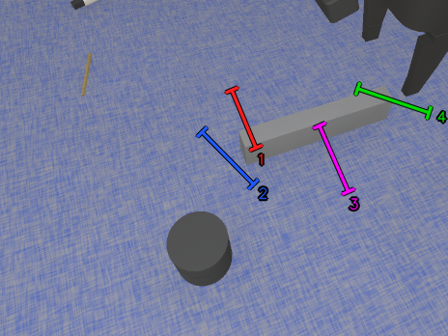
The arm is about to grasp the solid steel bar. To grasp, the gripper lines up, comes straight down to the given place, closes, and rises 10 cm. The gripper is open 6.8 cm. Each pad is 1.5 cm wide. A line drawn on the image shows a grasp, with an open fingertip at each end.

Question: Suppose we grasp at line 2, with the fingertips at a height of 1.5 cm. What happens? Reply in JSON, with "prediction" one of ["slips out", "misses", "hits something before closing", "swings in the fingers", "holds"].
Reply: {"prediction": "misses"}
